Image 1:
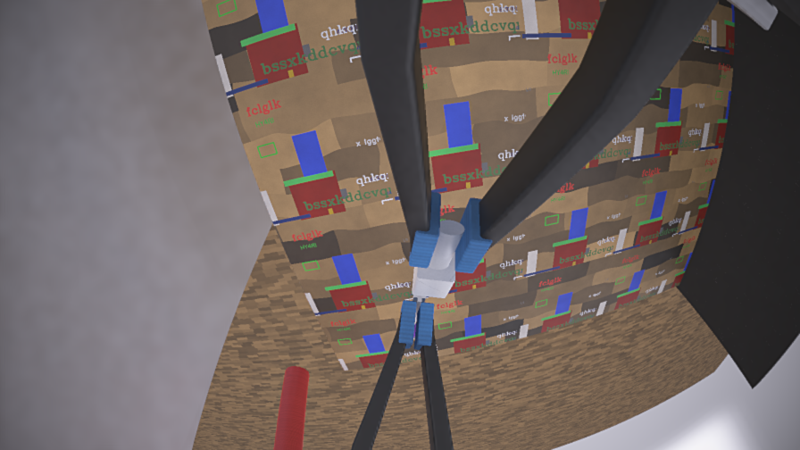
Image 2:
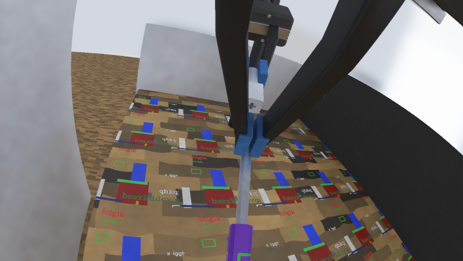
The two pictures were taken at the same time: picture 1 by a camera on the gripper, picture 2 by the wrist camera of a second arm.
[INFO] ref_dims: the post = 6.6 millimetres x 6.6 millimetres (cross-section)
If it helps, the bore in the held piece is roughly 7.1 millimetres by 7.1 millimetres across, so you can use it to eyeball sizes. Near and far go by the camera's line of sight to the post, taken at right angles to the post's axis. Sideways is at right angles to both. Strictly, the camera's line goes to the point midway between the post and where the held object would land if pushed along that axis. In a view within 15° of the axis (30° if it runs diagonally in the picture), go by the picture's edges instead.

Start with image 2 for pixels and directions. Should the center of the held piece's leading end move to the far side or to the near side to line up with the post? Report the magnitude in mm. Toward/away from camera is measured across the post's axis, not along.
0.8 mm to the far side
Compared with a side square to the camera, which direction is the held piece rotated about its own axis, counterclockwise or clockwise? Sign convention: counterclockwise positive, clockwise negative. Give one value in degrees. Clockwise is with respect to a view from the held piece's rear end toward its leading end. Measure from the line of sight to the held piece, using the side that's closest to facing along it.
10
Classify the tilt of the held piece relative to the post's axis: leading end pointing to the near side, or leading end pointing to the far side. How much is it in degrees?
0 deg
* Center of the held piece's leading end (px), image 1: (429, 281)
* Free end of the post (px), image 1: (420, 296)
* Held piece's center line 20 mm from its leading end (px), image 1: (437, 262)
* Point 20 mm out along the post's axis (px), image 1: (425, 281)
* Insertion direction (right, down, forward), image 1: [-0.07, 0.54, 0.84]
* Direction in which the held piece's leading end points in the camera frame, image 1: [-0.08, 0.54, 0.84]
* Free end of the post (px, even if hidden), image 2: (247, 131)
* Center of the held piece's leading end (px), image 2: (251, 106)
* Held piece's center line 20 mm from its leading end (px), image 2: (252, 88)
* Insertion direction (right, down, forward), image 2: [-0.09, 0.81, -0.57]
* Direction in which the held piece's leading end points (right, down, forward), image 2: [-0.10, 0.81, -0.57]
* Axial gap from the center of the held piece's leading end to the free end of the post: 23.8 mm
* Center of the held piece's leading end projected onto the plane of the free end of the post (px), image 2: (250, 130)
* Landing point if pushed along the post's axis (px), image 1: (423, 298)
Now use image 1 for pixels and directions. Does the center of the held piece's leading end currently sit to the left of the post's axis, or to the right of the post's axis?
Right
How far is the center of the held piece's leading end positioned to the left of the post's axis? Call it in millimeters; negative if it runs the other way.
-2.0
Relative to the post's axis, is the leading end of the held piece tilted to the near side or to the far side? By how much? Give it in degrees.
0 deg
